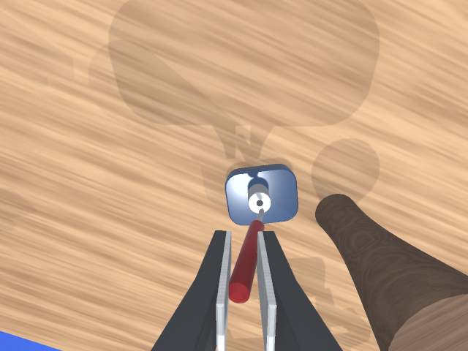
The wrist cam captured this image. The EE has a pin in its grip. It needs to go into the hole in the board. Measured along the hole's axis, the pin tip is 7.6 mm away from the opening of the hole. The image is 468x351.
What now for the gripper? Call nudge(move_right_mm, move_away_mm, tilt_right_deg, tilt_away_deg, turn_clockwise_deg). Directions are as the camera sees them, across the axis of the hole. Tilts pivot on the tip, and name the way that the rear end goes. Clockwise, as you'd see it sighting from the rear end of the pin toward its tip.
nudge(-1.0, -0.2, 10, 3, 0)
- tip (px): (262,208)
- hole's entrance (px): (259,203)
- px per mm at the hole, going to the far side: 1.6
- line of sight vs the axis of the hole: 22°
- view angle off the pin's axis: 22°
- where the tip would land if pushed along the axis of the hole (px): (261,203)
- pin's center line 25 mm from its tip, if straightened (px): (266,230)
